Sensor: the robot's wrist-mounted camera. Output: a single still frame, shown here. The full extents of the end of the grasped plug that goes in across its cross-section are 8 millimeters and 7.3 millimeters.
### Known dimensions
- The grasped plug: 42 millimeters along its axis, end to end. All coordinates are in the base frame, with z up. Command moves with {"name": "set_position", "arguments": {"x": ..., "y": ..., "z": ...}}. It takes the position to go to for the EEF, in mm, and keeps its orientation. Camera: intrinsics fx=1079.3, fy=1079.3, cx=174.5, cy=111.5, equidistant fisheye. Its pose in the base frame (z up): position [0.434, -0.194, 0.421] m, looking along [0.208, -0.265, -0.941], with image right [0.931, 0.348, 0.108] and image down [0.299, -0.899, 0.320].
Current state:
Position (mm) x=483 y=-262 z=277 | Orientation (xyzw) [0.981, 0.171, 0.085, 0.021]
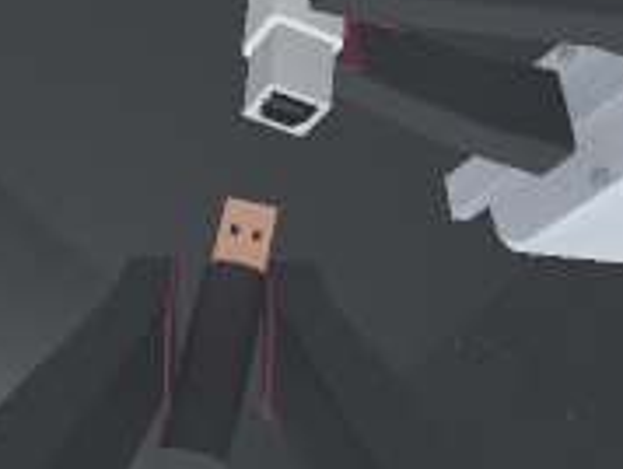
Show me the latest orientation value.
[0.981, 0.171, 0.085, 0.021]
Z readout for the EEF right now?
277
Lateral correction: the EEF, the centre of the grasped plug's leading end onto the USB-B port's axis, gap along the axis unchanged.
{"name": "set_position", "arguments": {"x": 487, "y": -261, "z": 278}}
